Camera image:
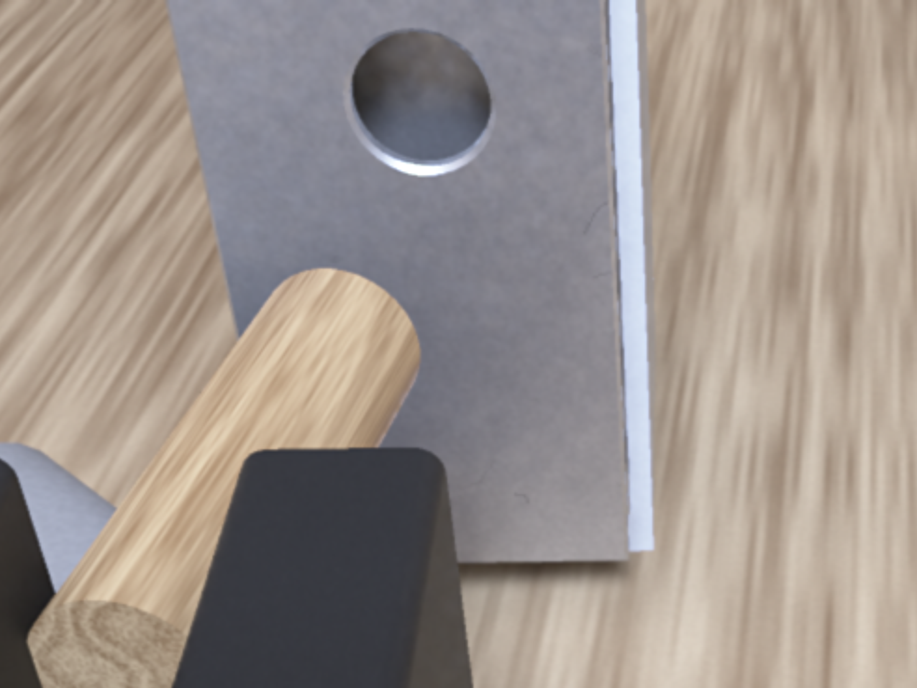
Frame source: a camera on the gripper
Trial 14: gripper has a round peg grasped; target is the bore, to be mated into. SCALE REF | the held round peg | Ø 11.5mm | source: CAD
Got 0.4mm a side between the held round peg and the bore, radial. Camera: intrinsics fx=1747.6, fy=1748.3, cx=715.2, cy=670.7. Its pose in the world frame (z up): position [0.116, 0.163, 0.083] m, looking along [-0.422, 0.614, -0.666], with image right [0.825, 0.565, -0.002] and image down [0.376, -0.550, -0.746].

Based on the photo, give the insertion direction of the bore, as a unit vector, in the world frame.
[-0.58, 0.81, 0.00]
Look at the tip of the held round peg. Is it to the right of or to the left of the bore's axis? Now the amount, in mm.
left, 1 mm
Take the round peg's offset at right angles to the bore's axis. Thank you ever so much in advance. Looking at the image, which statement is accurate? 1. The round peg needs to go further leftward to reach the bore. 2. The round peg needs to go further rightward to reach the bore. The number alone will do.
2
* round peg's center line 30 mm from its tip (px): [179, 599]
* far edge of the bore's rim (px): [404, 165]
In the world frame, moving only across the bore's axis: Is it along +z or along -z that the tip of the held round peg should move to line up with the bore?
+z
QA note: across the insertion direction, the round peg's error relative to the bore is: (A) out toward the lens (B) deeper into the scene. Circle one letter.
B
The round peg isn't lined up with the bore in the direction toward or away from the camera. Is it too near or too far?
Too far
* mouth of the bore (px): [420, 103]
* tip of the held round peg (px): [342, 342]
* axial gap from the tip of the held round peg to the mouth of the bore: 38 mm
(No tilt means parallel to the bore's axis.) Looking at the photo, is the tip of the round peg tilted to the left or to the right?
To the right.
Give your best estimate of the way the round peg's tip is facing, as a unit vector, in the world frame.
[-0.43, 0.90, -0.02]
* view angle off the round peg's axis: 36°
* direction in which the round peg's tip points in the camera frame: [0.15, -0.64, 0.75]
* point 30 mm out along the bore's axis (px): [377, 275]
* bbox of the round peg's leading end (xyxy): [264, 268, 420, 411]
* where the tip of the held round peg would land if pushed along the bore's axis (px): [401, 114]
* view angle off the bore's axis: 25°
